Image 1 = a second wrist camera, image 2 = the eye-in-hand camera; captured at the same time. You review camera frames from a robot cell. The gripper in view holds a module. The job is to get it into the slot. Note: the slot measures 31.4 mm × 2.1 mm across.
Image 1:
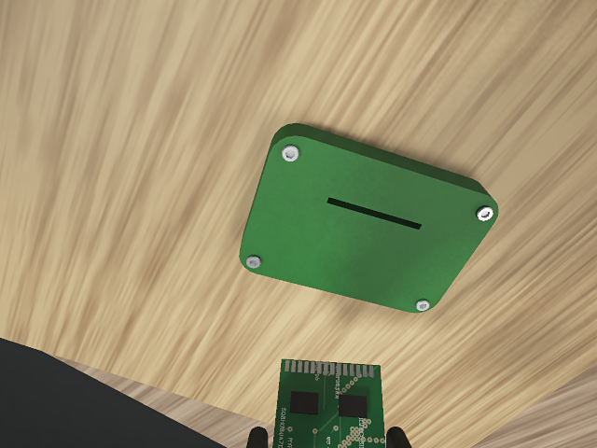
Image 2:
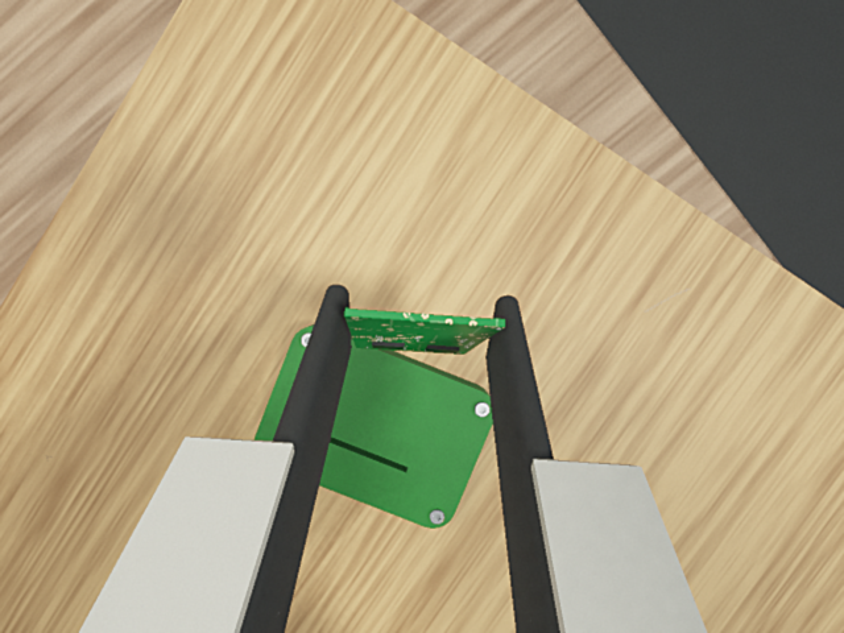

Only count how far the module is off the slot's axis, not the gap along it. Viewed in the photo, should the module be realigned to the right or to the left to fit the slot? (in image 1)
Right

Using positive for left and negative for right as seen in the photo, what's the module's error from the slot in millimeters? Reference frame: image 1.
+21 mm

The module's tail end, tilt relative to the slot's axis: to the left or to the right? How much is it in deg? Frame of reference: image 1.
7° left

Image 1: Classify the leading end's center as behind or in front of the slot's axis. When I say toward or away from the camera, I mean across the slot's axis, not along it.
behind

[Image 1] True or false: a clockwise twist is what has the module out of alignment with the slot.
False

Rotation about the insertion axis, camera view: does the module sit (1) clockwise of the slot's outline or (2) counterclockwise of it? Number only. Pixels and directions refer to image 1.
2

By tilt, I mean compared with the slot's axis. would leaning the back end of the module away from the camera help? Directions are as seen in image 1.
no

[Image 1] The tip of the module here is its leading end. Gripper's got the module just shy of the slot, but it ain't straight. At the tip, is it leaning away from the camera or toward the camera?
Toward
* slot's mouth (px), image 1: (375, 213)
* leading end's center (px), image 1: (330, 362)
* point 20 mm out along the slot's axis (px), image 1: (387, 252)
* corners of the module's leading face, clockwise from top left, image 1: (281, 358), (380, 364), (379, 366), (281, 360)
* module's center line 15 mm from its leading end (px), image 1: (329, 413)
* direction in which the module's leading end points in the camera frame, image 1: [0.07, -0.75, 0.66]
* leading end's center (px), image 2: (410, 348)
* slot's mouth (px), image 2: (364, 453)
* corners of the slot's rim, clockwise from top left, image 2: (323, 433), (408, 467), (406, 472), (320, 439)
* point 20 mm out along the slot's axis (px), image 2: (356, 477)
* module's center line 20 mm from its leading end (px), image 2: (416, 338)
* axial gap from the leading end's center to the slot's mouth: 24 mm
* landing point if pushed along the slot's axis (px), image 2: (412, 338)
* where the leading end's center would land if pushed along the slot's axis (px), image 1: (326, 308)

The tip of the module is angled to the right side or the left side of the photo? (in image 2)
It is angled to the left side.

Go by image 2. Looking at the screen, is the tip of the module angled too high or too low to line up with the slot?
Too low

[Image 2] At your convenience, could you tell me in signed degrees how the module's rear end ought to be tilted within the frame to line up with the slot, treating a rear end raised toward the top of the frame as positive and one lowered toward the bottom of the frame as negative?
-16°

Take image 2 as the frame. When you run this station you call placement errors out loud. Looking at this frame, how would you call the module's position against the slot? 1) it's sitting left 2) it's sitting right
2
